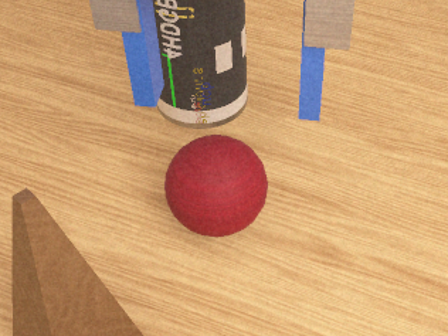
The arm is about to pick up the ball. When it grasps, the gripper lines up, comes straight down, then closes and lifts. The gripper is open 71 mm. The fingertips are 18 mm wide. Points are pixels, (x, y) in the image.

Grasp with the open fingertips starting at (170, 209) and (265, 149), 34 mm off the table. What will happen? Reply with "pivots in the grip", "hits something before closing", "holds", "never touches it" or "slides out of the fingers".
holds
